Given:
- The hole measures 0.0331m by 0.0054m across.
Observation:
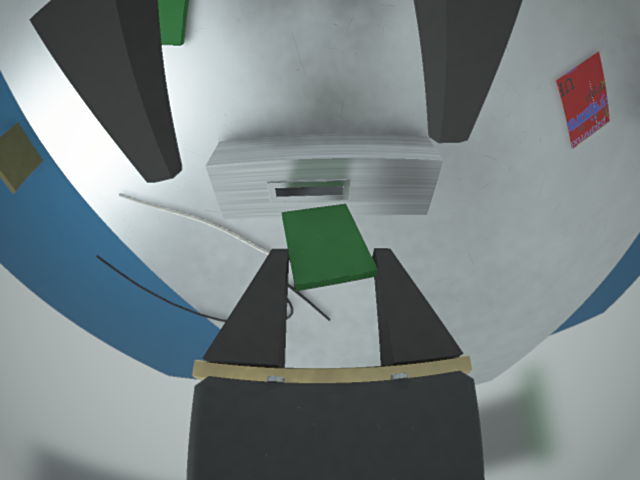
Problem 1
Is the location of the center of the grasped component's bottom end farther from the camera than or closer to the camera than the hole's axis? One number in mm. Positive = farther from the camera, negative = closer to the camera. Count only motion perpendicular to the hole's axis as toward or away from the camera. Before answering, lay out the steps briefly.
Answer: Leading end at (314, 210), hole at (308, 191)
Gap along the axis ≈ 7.1 mm
Pushed straight in, it lands at (314, 201)
Its miss has a component of 9.5 px farther from the camera
Scale that way ≈ 1.54 px/mm
Offset = 9.5 / 1.54 = 6.2 mm
Answer: 6.2
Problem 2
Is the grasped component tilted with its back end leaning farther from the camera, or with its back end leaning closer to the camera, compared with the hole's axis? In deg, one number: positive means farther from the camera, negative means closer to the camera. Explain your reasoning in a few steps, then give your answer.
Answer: Leading end at (314, 210)
30 mm back along its center line: (328, 254)
If it were straight, that would be at (313, 260)
The difference has a component of 4.3 px closer to the camera
At about 1.49 px/mm, that's 4.3 / 1.49 = 2.9 mm
Its back end leans asin(2.9 / 30) = 6° that way, so its leading end points farther from the camera
Answer: -6
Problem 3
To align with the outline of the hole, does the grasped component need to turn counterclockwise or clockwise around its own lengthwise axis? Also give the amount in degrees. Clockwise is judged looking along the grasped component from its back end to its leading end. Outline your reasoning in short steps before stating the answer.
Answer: Across its leading end, its midline runs from (281, 215) to (345, 206)
Matched to the hole, that would run from (281, 216) to (345, 205)
So it's rolled about 2° clockwise
Answer: Counterclockwise, 2°
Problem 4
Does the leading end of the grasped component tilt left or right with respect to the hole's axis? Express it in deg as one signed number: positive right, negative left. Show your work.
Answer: Leading end at (314, 210)
30 mm back along its center line: (328, 254)
If it were straight, that would be at (313, 260)
The difference has a component of 15.0 px right
At about 2.44 px/mm, that's 15.0 / 2.44 = 6.1 mm
Its back end leans asin(6.1 / 30) = 12° that way, so its leading end points left
Answer: -12
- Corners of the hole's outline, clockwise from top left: (274, 188), (342, 186), (342, 195), (276, 196)
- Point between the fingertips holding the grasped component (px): (331, 251)
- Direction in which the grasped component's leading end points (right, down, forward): [-0.21, -0.66, 0.72]
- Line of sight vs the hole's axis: 39°
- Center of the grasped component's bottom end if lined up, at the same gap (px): (308, 201)
